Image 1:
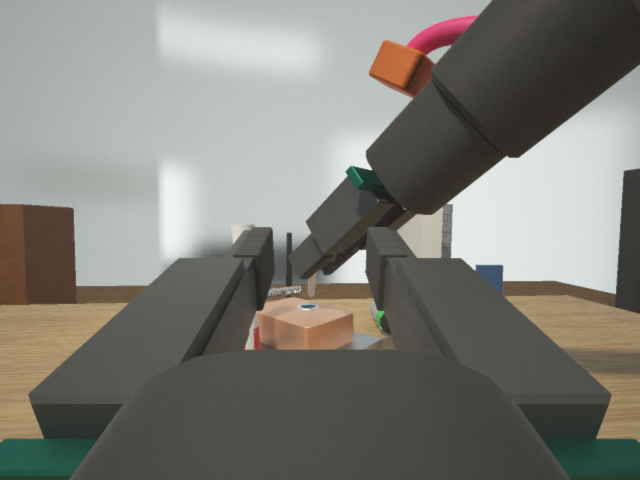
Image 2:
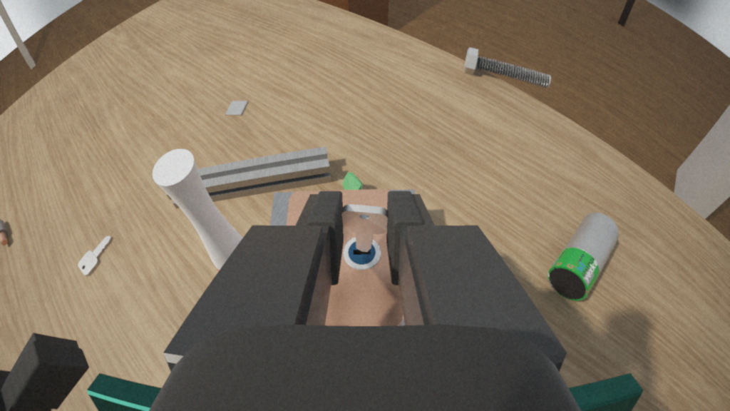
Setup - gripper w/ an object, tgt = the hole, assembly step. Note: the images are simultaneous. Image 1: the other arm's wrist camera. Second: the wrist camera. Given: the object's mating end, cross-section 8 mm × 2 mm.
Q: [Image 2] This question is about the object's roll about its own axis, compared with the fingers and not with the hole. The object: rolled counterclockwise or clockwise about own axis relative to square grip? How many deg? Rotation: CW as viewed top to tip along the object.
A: Clockwise, 6°
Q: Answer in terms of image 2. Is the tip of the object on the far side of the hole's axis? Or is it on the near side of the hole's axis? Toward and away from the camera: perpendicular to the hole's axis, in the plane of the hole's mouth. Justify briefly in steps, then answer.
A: Image 2: tip at [364, 249], hole at [361, 252]
Image 1: tip at [311, 296], hole at [308, 306]
Let g be the gap along the axis, d the offset away from image 2's camera, and s the offset to the right in image 2
s ≈ 1.5 mm
In image 2 it looks 1.1 mm out along the axis: 0.43 g + 0.9 d - 0.01 s = 1.1
In image 1 it looks 8.3 mm out along the axis: 0.97 g + 0.18 d + 0.19 s = 8.3
Solving: g = 8.8 mm, d = -3.0 mm
Final answer: Near side
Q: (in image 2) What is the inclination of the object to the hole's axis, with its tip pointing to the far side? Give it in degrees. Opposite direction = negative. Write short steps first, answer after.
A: If it were straight, the object would be seen about 26° from end-on
It's seen about 23° from end-on
Its top leans 26 - 23 = 3° to the near side, so its tip points to the far side
Final answer: 3
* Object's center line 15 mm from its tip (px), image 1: [312, 280]
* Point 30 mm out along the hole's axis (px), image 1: [308, 273]
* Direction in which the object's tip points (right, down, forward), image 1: [-0.05, 1.00, 0.09]
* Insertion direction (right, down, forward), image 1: [-0.01, 1.00, 0.06]
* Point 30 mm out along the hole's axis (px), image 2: [361, 222]
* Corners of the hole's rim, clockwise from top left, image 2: [353, 249], [370, 249], [370, 254], [353, 254]
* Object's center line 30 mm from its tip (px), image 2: [365, 220]
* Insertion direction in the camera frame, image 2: [0.00, 0.54, 0.84]
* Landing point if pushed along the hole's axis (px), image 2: [364, 257]
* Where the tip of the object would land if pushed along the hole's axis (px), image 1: [311, 306]
